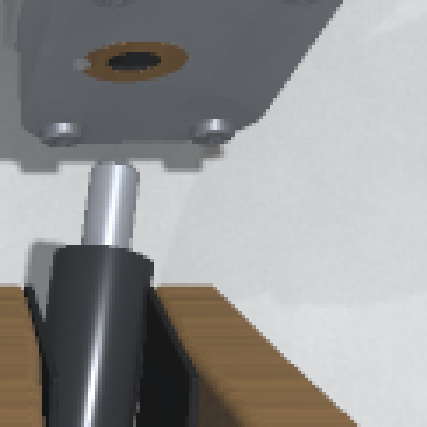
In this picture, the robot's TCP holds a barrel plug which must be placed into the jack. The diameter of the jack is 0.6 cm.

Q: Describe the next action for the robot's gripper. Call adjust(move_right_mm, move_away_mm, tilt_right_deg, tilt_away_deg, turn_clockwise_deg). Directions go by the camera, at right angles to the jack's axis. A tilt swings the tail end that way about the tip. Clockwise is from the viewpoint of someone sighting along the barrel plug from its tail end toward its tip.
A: adjust(2.5, 0.7, 10, 3, 0)

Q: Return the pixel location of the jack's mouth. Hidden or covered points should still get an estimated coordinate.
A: [133, 61]

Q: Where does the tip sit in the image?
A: [116, 165]

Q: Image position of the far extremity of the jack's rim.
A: [134, 71]

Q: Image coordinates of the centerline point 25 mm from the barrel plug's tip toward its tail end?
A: [87, 384]

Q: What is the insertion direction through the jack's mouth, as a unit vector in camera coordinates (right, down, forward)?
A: [-0.02, -0.98, 0.18]

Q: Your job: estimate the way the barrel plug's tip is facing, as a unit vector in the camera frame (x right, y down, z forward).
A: [0.15, -0.97, 0.19]

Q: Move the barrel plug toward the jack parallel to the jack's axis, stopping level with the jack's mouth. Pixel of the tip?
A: [111, 61]
